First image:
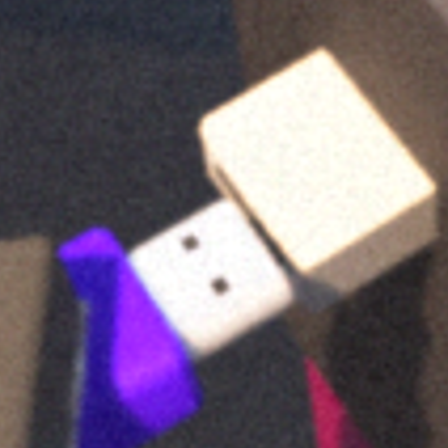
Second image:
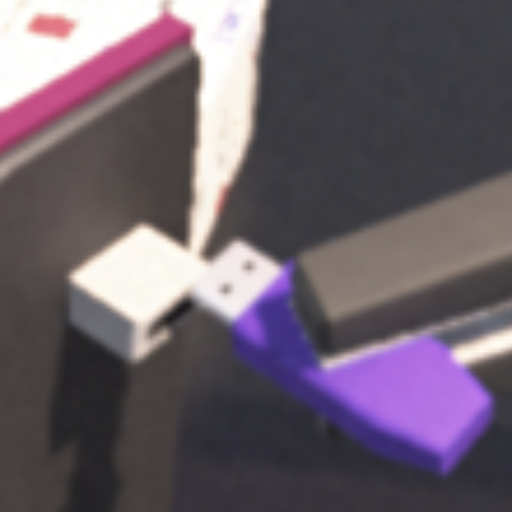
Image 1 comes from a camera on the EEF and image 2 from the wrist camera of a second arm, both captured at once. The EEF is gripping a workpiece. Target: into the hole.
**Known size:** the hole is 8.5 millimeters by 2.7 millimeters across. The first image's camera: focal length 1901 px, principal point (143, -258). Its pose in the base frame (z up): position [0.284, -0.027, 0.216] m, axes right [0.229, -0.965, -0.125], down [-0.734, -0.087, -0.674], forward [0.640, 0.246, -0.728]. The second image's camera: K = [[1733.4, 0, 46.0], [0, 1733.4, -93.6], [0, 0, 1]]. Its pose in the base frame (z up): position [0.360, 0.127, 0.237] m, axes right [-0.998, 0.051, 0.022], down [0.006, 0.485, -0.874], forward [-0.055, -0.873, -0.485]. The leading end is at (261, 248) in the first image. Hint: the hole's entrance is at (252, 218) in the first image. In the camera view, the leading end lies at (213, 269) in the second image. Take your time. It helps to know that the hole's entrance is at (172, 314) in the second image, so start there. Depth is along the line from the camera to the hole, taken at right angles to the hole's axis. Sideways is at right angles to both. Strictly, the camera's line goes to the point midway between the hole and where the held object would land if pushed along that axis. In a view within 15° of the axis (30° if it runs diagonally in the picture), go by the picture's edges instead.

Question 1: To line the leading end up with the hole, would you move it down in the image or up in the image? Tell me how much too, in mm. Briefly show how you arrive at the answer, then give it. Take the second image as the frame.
Leading end at (213, 269), hole at (172, 314)
Gap along the axis ≈ 1.6 mm
Pushed straight in, it lands at (200, 261)
Its miss has a component of 59.8 px up in the image
Scale that way ≈ 9.77 px/mm
Offset = 59.8 / 9.77 = 6.1 mm
Answer: Down, 6.1 mm

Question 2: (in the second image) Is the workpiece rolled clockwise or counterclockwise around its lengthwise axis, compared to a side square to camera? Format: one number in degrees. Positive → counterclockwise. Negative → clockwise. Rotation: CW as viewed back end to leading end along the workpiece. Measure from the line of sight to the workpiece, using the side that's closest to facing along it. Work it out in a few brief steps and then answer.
Across its leading end, its midline runs from (187, 294) to (238, 244)
Square to the camera, that would run from (192, 303) to (234, 235)
So it's rolled about 29° clockwise
Answer: -29

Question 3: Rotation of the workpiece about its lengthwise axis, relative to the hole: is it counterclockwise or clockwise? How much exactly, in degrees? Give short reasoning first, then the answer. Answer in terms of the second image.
Across its leading end, its midline runs from (187, 294) to (238, 244)
Matched to the hole, that would run from (187, 287) to (238, 251)
So it's rolled about 14° counterclockwise
Answer: Counterclockwise, 14 degrees
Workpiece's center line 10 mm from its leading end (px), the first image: (106, 339)
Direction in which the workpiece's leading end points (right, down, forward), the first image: [0.87, -0.44, 0.23]
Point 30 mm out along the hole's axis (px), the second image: (421, 471)
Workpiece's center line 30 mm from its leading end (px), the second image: (460, 432)
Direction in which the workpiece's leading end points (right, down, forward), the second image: [-0.70, -0.38, 0.60]
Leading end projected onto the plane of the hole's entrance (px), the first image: (285, 234)
